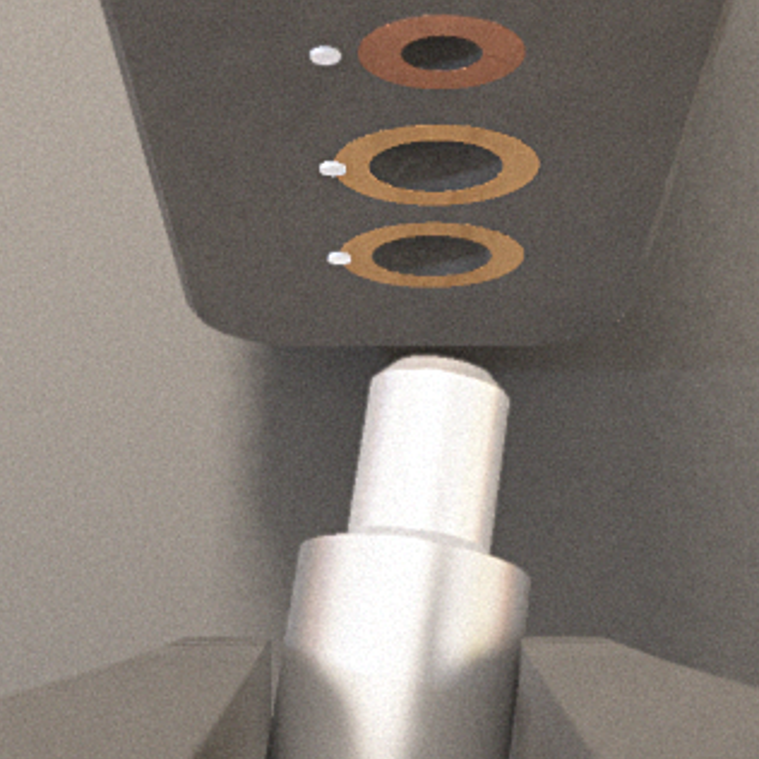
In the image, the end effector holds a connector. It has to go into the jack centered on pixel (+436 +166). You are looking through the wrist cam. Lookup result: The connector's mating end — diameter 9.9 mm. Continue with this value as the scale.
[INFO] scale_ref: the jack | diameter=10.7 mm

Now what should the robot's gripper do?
Swing the connector's rear end 8° right, pivoting on its leading end. Move the connector 8.8 mm to the far side. Then guide it straight in.
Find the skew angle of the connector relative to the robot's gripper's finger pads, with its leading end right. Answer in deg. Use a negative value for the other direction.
8
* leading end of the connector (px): (442, 372)
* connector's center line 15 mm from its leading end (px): (413, 580)
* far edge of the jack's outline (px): (436, 191)
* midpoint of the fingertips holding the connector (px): (393, 698)
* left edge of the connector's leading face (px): (394, 366)
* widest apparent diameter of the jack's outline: 134 px
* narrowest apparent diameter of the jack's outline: 52 px
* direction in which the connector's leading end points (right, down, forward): [0.15, -0.91, 0.38]
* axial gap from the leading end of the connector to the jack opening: 19.7 mm
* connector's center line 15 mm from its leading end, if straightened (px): (444, 582)
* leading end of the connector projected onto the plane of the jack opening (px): (440, 121)
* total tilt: 8°
